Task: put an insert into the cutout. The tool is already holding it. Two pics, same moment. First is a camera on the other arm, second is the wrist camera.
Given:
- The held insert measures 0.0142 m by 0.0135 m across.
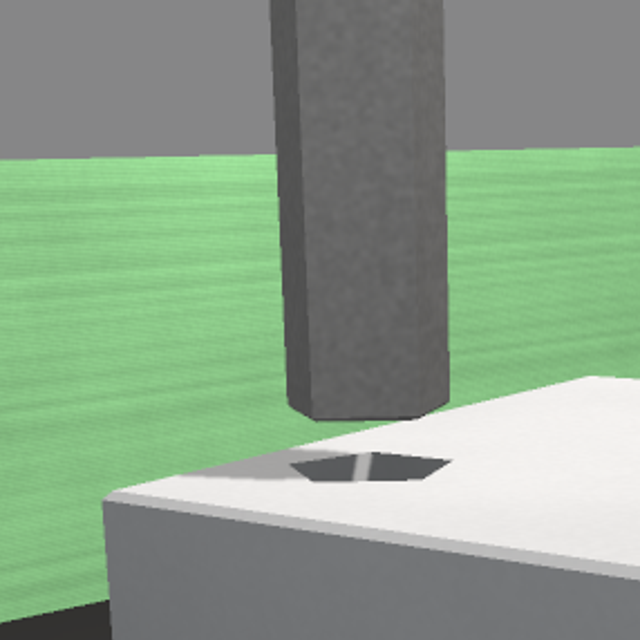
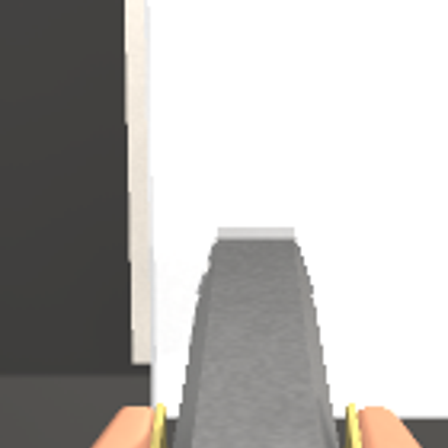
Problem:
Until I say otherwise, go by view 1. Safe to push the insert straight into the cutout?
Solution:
Yes. It's lined up and straight, so push it straight in.
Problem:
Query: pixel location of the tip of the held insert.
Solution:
(367, 410)
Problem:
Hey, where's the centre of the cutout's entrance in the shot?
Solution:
(369, 467)
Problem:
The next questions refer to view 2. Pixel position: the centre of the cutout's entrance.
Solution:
(255, 274)
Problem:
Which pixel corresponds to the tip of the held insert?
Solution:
(255, 286)
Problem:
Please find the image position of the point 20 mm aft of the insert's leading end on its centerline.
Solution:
(255, 348)
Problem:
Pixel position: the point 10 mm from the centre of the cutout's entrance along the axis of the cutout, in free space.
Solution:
(255, 300)
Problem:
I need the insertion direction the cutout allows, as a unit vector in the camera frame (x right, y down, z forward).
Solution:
[0.00, -0.19, 0.98]
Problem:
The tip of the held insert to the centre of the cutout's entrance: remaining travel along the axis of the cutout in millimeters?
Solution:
5 mm
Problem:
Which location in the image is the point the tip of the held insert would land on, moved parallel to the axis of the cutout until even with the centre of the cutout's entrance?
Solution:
(255, 274)
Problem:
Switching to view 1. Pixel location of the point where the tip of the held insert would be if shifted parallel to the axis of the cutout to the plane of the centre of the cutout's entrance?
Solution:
(369, 467)
